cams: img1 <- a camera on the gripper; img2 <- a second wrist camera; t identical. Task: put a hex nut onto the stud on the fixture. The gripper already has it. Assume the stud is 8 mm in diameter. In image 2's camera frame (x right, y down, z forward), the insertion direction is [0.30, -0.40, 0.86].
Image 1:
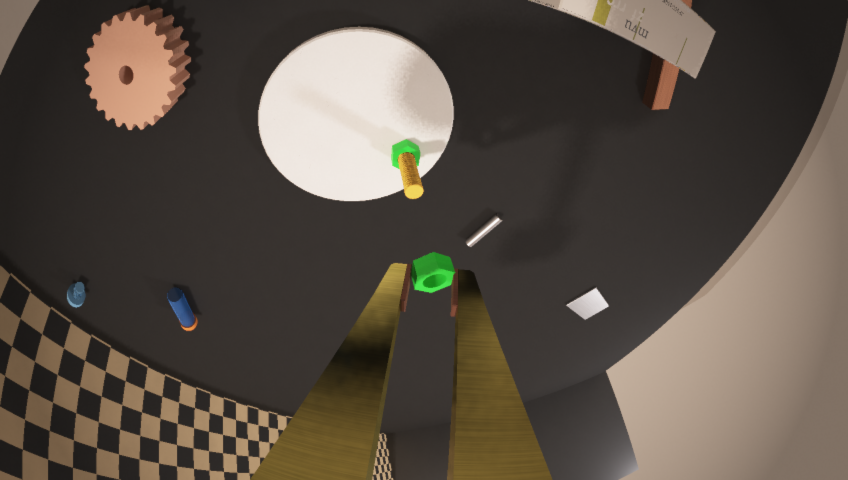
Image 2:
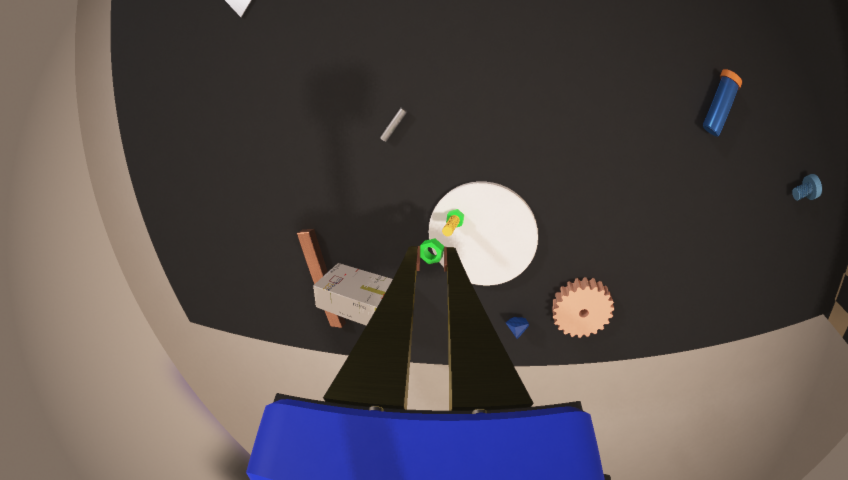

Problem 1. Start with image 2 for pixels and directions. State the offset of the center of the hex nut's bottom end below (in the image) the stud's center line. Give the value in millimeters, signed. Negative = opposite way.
-3.0
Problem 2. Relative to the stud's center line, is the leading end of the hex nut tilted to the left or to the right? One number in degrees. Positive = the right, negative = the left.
2
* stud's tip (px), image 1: [414, 192]
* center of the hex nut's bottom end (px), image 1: [430, 264]
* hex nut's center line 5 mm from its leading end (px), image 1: [433, 276]
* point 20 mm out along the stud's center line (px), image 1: [422, 227]
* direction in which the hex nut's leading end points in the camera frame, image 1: [-0.22, -0.75, 0.62]
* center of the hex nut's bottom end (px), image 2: [433, 248]
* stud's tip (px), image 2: [447, 231]
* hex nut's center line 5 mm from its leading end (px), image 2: [431, 252]
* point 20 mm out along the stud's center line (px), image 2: [439, 243]
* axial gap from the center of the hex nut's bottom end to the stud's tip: 34.7 mm
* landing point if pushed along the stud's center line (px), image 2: [447, 227]
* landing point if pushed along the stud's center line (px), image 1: [414, 197]
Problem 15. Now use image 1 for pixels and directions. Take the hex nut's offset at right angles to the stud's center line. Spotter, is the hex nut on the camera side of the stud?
No
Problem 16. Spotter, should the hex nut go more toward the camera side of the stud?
Yes
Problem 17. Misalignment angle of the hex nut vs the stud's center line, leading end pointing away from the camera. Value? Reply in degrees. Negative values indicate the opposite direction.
-1
